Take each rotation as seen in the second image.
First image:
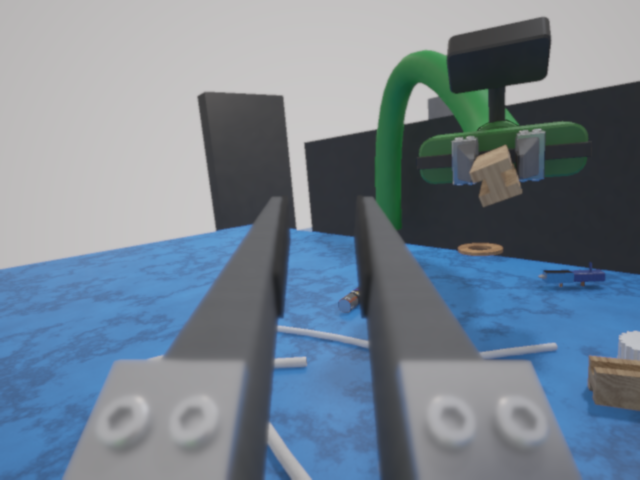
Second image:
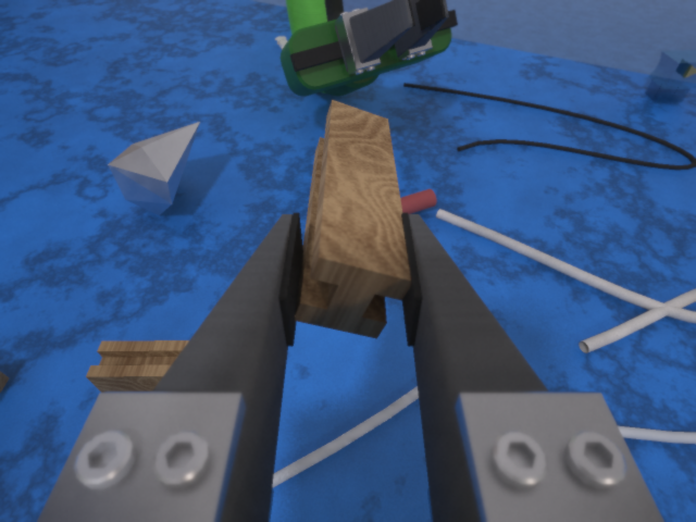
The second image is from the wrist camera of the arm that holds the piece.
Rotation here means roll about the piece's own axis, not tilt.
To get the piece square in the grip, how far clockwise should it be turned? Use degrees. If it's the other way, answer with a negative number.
-19

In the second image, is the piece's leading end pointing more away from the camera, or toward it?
Away

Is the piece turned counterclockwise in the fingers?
No
